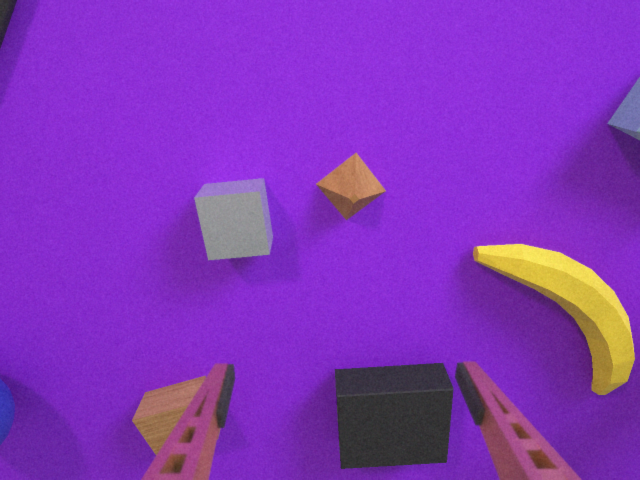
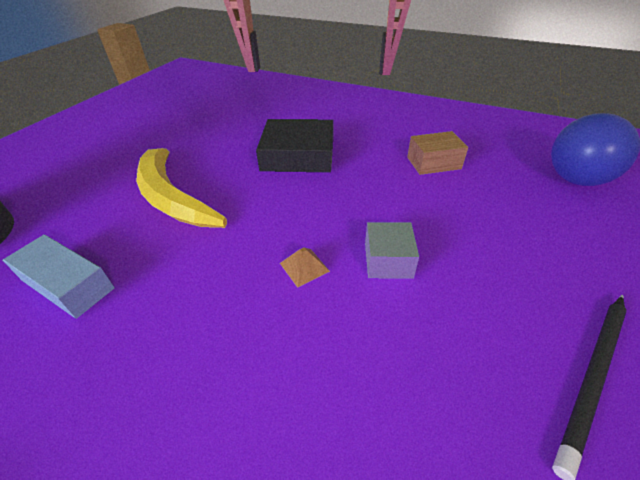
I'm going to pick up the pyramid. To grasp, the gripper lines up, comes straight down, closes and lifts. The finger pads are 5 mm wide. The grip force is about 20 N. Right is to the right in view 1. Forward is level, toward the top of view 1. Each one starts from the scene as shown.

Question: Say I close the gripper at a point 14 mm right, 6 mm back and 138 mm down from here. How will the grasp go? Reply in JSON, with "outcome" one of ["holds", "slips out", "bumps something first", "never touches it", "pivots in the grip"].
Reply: {"outcome": "slips out"}

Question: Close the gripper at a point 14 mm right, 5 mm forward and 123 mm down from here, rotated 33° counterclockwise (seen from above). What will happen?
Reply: The fingers miss it, and close on air.
